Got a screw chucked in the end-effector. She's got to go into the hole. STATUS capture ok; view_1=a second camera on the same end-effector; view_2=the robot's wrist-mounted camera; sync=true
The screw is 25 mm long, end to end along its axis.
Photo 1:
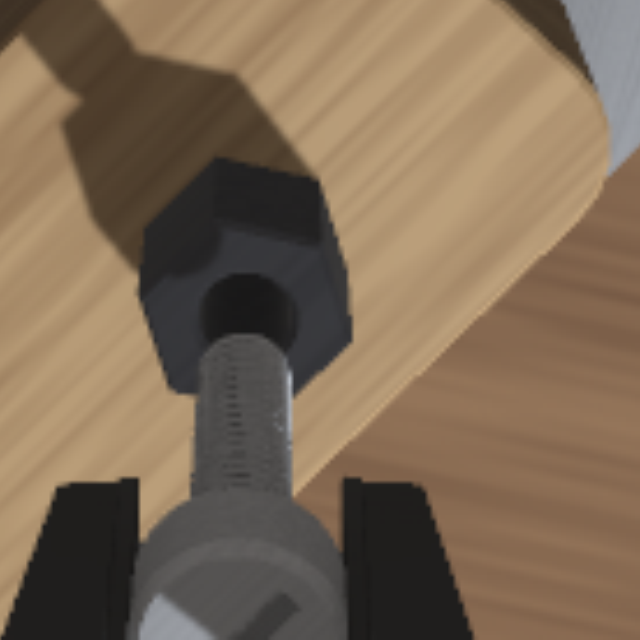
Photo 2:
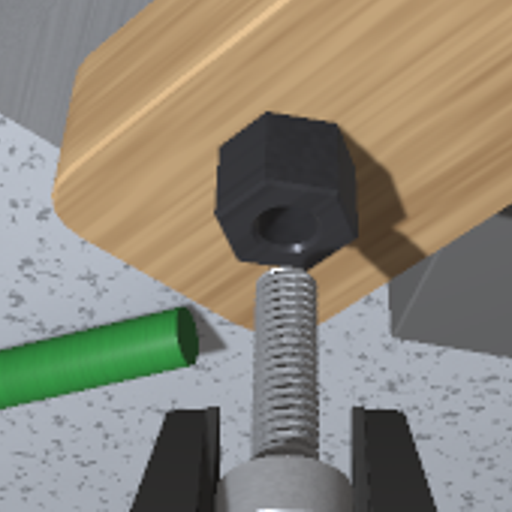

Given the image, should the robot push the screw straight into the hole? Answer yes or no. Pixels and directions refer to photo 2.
Yes. It's lined up and straight, so slide it straight in.
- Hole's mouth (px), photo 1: (245, 320)
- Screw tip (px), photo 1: (244, 374)
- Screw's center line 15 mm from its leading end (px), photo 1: (240, 527)
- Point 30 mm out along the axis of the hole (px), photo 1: (239, 639)
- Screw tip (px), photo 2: (286, 284)
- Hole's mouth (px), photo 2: (286, 229)
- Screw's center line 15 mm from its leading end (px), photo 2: (285, 437)
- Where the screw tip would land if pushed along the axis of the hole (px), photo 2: (286, 229)
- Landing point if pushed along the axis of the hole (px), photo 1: (245, 320)
